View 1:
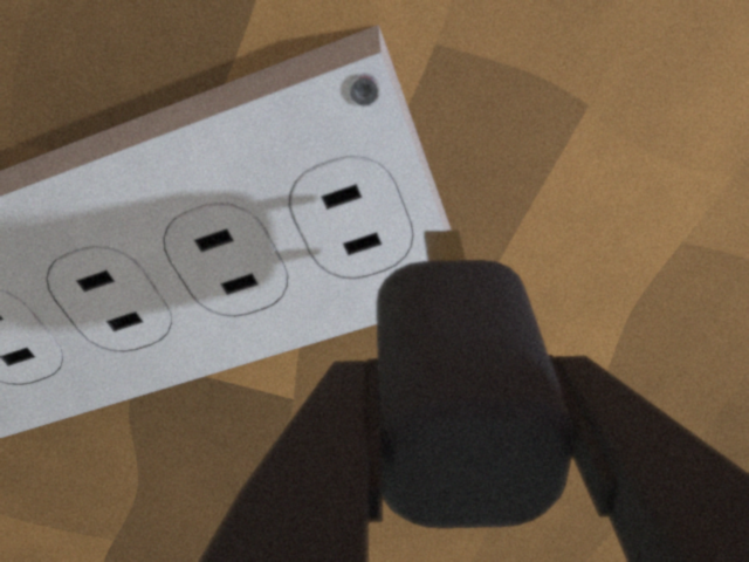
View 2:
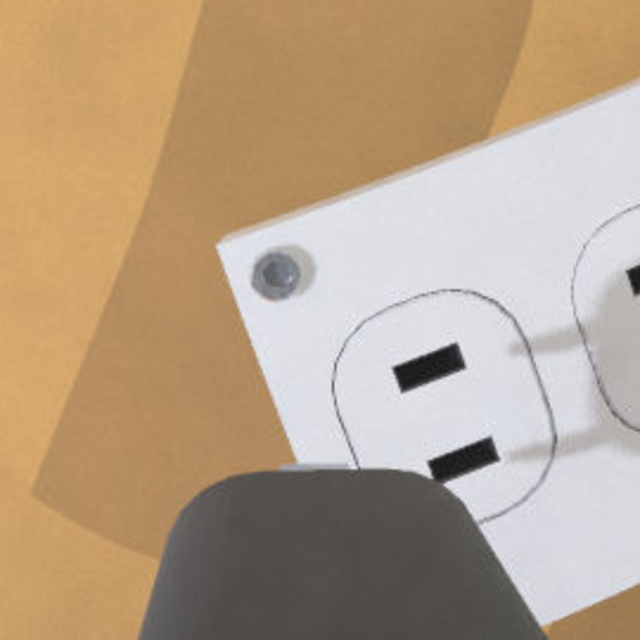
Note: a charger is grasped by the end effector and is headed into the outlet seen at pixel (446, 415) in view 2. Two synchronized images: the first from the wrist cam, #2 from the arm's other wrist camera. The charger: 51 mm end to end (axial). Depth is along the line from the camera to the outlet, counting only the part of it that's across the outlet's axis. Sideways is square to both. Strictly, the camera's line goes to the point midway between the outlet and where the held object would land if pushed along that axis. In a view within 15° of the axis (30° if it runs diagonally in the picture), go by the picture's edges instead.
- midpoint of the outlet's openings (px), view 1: x=352, y=221
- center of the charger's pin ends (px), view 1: x=439, y=262
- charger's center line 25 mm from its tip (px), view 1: x=454, y=348
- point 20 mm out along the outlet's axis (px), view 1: x=351, y=270
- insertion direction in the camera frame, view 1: [-0.02, -0.56, 0.83]
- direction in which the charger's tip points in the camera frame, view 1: [-0.02, -0.56, 0.83]
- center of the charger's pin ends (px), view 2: x=314, y=532
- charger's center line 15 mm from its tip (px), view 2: x=322, y=593
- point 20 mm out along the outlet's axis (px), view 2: x=480, y=459
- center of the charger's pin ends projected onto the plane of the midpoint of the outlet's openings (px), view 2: x=305, y=459
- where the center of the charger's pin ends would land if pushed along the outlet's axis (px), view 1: x=428, y=199

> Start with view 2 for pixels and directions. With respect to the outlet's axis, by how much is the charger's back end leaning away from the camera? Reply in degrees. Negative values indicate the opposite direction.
0

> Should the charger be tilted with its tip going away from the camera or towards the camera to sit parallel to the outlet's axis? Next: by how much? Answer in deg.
0°

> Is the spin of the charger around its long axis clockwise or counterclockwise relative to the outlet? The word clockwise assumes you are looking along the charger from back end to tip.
clockwise

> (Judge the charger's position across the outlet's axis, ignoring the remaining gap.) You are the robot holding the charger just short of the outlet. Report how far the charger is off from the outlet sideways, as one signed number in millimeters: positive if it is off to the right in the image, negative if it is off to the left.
-17.5 mm

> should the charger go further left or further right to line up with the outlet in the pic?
further right

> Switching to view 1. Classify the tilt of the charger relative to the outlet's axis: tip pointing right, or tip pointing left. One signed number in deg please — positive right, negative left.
0

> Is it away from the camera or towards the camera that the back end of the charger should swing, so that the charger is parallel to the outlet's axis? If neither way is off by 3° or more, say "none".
none
